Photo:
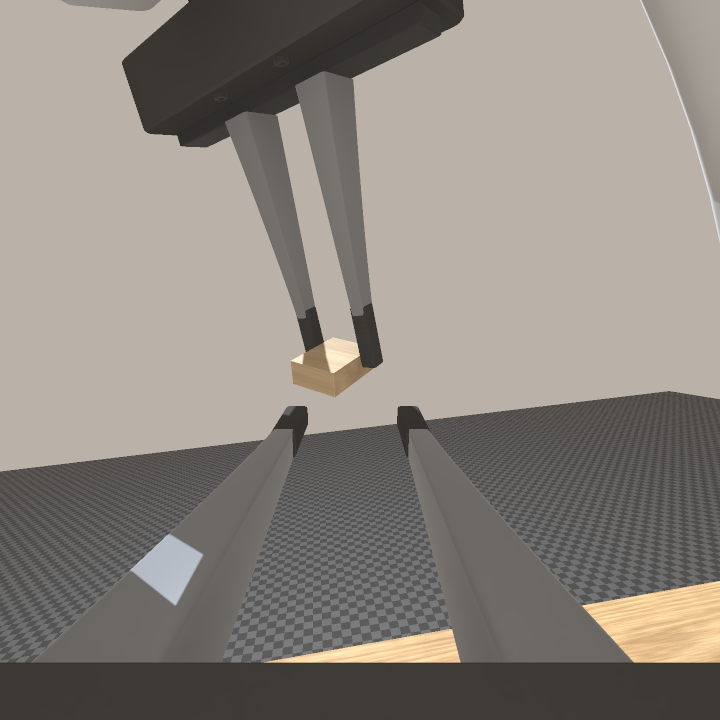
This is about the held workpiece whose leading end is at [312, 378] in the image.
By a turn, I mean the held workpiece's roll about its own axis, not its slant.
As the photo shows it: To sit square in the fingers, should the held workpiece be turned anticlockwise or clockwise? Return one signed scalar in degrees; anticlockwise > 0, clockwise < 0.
+12
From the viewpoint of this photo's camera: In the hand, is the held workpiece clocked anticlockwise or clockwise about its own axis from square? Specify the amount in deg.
12° clockwise
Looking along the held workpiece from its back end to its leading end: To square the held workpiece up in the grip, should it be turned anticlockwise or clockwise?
clockwise
